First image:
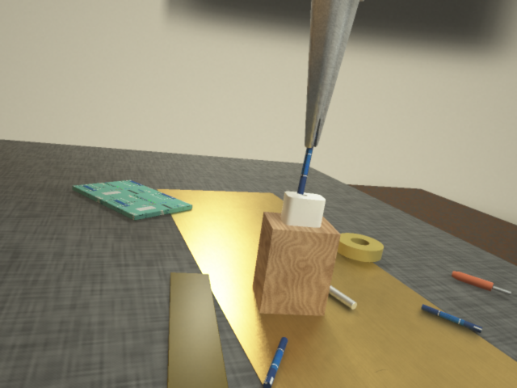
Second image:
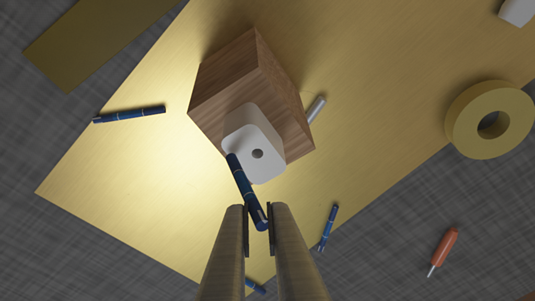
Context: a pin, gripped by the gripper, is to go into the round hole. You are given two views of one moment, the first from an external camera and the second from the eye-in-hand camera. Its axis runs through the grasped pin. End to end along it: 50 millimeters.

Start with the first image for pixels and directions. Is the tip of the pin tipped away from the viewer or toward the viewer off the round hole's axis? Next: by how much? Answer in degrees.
15° toward

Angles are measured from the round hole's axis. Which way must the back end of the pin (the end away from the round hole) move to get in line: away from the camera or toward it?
Toward it

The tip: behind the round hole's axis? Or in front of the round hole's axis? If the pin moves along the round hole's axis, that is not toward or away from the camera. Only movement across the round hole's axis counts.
in front

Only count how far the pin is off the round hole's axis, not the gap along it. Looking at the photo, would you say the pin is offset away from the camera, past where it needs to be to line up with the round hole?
No

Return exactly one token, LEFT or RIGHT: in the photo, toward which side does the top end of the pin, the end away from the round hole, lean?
RIGHT

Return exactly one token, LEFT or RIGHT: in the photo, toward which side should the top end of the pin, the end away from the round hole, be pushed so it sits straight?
LEFT
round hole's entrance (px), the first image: (304, 195)
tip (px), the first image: (300, 194)
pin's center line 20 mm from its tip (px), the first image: (305, 169)
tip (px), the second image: (231, 157)
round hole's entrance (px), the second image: (257, 153)
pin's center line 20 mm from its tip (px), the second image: (241, 181)
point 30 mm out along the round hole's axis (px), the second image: (259, 192)
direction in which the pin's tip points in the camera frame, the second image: [-0.30, -0.47, 0.83]
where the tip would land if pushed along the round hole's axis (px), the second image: (231, 154)
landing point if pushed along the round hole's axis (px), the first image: (299, 197)

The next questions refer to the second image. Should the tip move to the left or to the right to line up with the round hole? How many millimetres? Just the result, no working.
12.3 mm right

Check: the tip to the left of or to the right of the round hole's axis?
left
